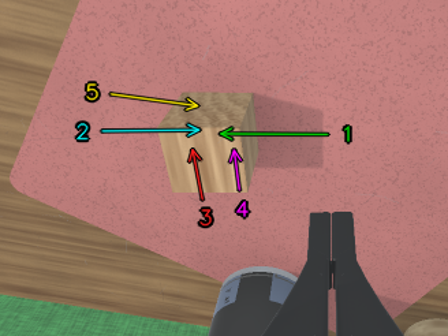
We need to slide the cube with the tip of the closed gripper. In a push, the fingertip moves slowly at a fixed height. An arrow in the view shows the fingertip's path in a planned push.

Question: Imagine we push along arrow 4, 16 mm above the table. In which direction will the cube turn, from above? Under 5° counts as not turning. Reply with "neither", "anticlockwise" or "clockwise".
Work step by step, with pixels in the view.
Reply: The push goes from (239, 190) to (234, 150).
In the view, it goes mostly up.
The center of mass is at (214, 141). Projected to the push's height, it's at (215, 137).
The push's line passes right of the center of mass.
Pushing up, right of the center of mass, turns it counterclockwise.
Answer: anticlockwise
